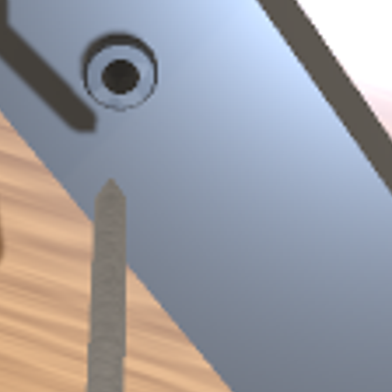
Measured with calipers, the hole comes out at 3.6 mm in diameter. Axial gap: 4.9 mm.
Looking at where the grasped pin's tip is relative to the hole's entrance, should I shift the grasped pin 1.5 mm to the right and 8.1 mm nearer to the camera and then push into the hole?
No. Tilt the grasped pin's back end 2.2° to the right, pivoting on its tip. Then make that move, and slide it straight in.
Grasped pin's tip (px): (111, 180)
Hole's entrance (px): (120, 76)
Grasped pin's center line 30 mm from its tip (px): (106, 358)
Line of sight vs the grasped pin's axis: 27.8°
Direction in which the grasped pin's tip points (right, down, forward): [0.01, -0.57, 0.82]
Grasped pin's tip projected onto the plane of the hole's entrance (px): (109, 155)
